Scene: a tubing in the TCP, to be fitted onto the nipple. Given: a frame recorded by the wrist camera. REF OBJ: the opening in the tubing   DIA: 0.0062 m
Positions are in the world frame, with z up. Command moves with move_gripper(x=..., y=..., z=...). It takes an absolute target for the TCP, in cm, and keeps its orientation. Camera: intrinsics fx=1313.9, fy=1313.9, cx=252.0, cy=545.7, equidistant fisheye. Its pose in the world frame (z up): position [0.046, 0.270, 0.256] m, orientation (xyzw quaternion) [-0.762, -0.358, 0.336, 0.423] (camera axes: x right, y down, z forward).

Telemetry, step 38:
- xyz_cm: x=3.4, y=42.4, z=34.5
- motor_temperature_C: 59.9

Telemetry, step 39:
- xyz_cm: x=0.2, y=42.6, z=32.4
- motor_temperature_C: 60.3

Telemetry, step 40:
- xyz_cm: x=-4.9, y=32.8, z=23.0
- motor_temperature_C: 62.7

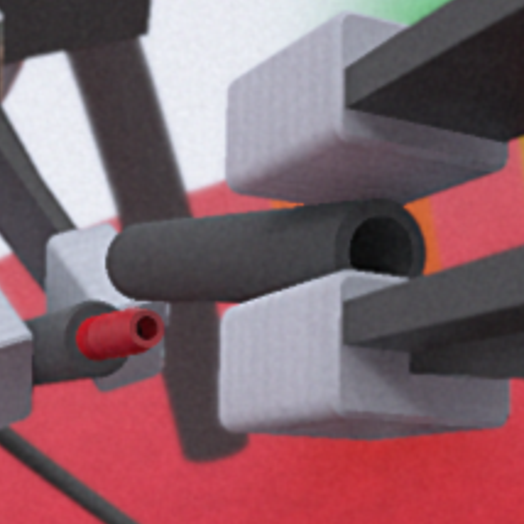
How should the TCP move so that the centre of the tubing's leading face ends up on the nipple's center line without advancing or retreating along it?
move_gripper(x=-4.7, y=32.7, z=22.3)
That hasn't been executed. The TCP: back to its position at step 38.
move_gripper(x=3.4, y=42.4, z=34.5)
